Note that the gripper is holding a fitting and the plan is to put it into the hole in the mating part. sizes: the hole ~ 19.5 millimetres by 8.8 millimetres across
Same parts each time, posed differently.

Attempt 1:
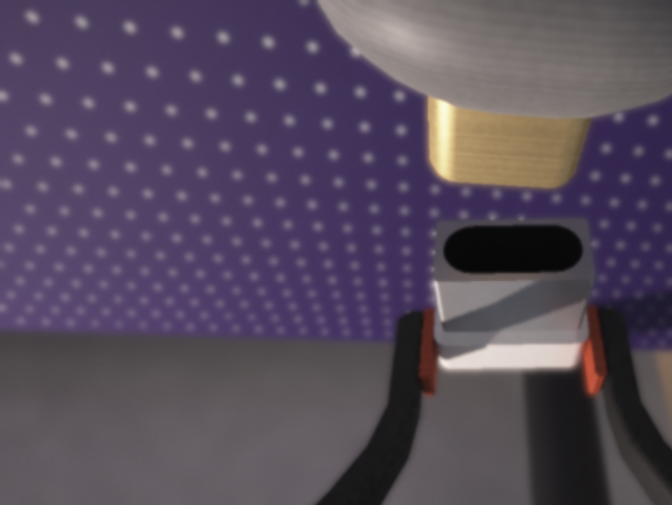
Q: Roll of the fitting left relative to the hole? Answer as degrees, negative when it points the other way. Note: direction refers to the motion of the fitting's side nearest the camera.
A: 0

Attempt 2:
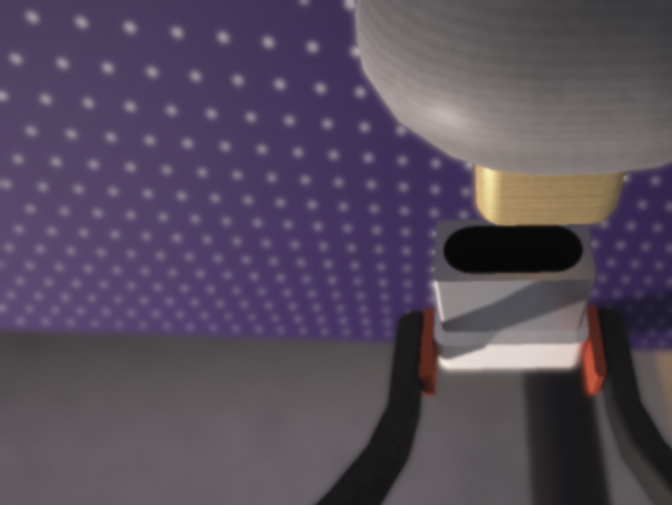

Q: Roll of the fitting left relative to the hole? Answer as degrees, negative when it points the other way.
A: 0

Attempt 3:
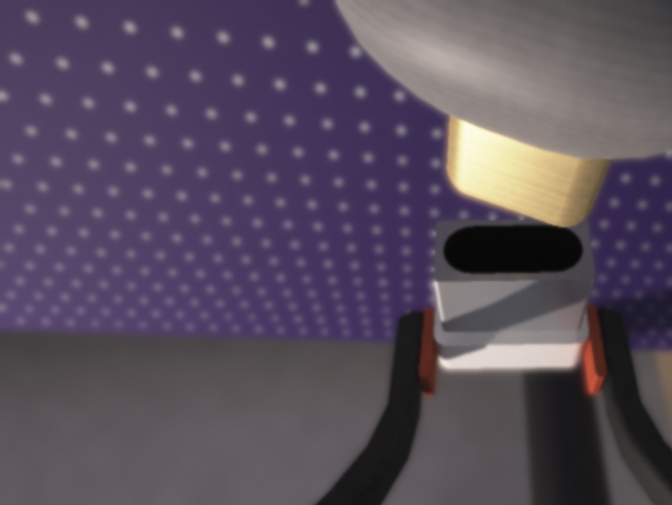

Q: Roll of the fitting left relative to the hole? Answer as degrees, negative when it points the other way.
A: +20

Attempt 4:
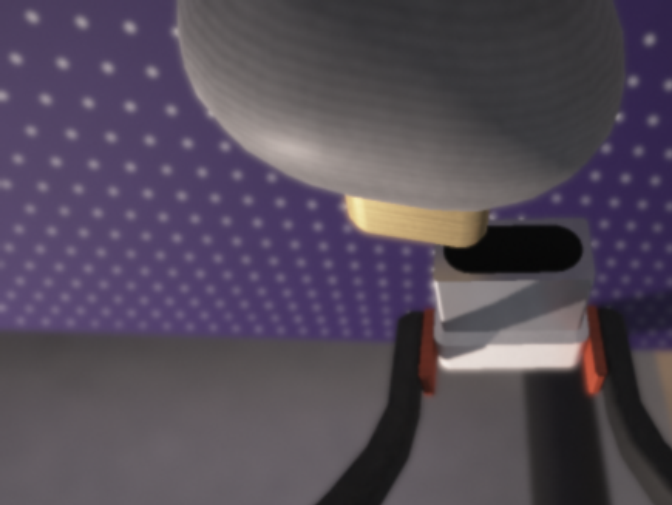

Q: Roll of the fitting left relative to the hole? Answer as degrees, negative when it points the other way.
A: +6

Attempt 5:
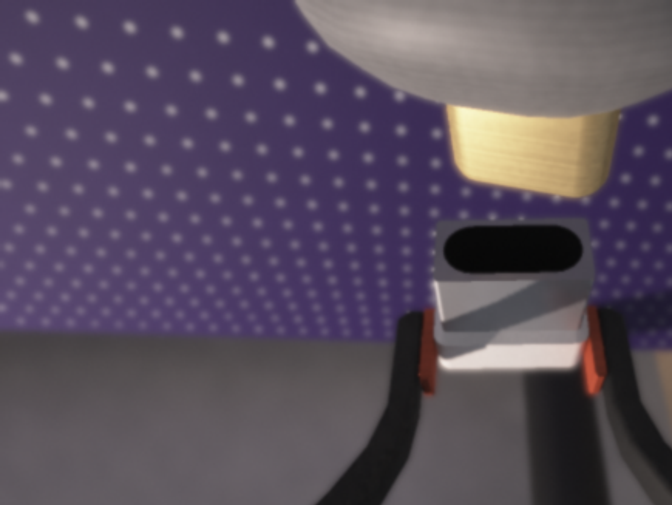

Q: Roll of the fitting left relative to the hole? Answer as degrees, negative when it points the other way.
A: +19

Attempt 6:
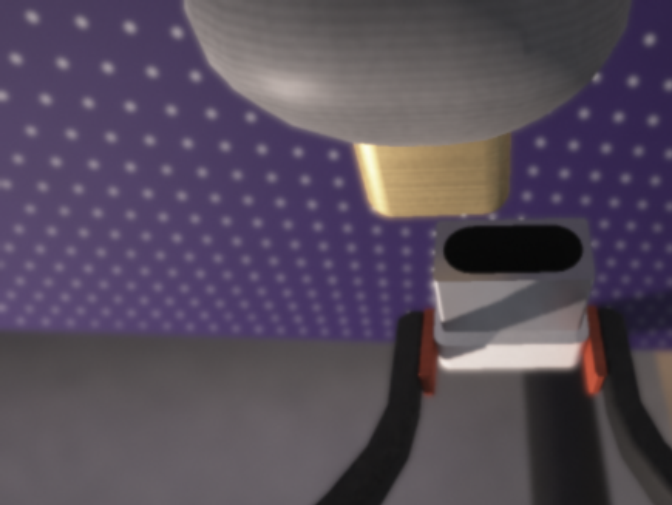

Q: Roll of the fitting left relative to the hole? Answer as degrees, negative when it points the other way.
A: -1

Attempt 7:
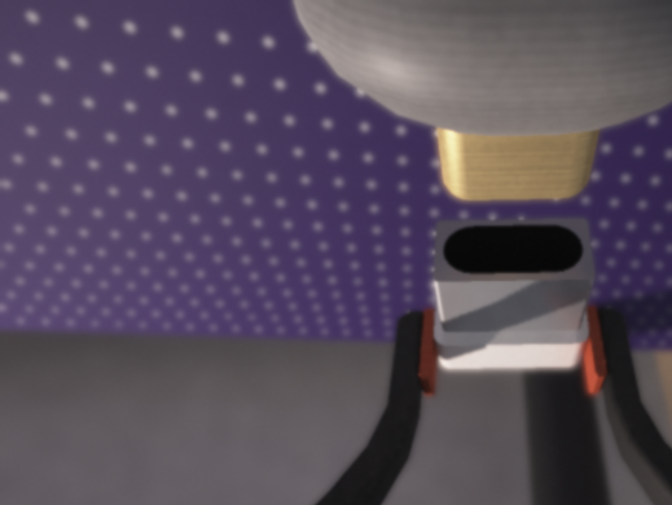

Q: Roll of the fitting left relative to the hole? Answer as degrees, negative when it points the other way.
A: 0

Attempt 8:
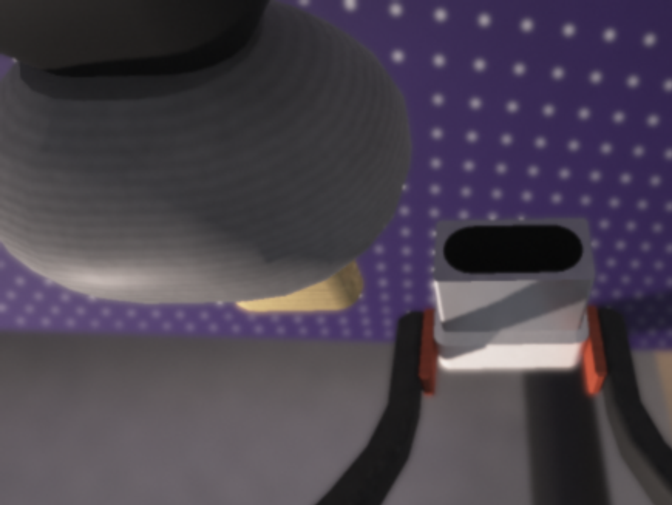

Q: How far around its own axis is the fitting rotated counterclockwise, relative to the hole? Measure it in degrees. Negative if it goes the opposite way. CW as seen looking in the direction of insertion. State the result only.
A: 0
